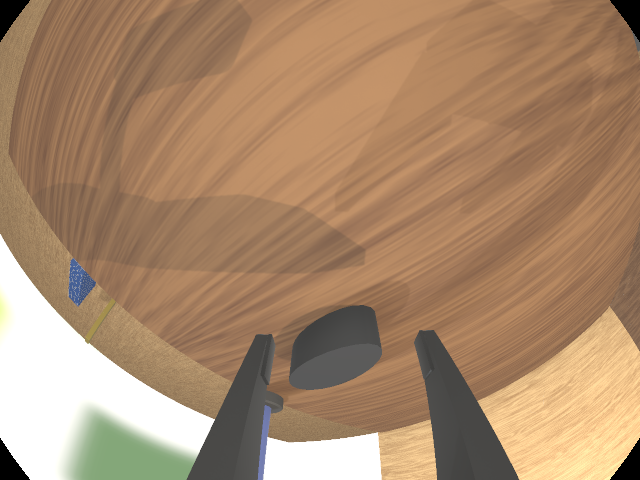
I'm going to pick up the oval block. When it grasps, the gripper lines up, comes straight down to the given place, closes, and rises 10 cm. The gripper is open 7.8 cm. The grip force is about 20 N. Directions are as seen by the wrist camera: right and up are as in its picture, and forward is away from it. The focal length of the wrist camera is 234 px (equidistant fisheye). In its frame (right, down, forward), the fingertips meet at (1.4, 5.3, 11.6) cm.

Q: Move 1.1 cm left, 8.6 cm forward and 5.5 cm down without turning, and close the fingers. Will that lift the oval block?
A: No.

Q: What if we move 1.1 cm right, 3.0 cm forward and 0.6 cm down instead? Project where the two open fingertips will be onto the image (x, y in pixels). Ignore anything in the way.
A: (298, 330) and (413, 326)

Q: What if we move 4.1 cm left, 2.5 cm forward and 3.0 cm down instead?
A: (226, 358) and (338, 365)

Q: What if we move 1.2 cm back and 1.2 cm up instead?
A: (268, 328) and (427, 323)

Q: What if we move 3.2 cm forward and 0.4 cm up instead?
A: (282, 315) and (398, 312)
